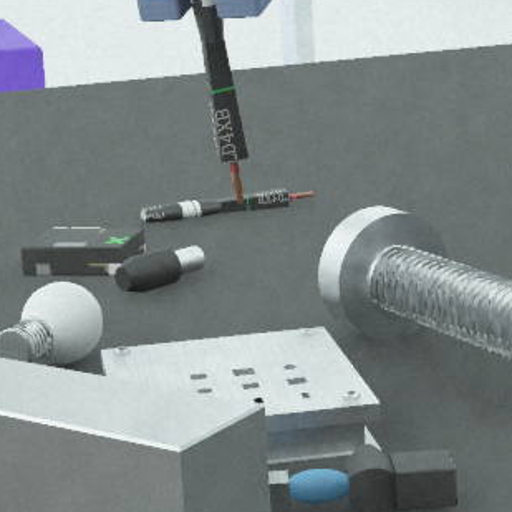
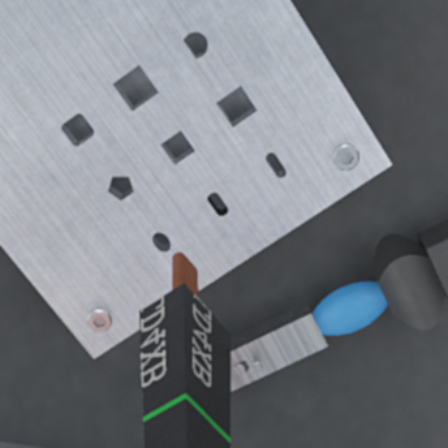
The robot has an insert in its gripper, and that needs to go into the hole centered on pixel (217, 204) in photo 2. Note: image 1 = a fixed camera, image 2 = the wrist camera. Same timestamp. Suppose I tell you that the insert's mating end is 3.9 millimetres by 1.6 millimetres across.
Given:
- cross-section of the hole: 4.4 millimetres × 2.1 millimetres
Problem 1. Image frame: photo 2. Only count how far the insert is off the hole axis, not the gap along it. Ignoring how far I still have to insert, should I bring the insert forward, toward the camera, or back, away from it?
I should bring it back.

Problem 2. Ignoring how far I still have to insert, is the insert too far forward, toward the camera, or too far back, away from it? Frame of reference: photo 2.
It's too far forward.

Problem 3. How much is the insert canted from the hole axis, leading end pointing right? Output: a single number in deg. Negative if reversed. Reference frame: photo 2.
0

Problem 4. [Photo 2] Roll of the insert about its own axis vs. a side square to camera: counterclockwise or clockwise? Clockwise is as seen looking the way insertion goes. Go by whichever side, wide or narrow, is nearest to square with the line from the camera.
counterclockwise

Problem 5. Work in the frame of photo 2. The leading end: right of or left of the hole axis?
left

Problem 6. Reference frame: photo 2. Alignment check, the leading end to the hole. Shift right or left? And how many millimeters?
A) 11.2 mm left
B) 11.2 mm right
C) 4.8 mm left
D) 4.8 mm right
D

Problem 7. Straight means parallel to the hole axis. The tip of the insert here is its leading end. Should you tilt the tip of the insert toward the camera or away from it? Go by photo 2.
away

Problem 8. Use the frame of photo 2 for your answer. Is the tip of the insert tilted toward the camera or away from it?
toward
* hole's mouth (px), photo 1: [258, 400]
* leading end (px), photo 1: [239, 199]
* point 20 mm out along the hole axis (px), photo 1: [253, 319]
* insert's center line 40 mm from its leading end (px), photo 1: [212, 39]
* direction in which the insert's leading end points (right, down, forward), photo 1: [0.15, 0.88, 0.45]
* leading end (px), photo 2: [184, 263]
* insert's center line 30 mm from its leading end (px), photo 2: [187, 436]
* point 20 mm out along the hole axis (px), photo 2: [220, 243]
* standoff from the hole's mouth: 47.1 mm
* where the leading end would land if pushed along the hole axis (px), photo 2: [187, 164]
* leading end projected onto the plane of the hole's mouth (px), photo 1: [251, 390]

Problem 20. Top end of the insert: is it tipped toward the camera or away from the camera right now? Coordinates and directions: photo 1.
toward

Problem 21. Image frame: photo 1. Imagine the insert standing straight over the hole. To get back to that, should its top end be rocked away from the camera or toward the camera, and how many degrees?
Away from the camera, 13 degrees.
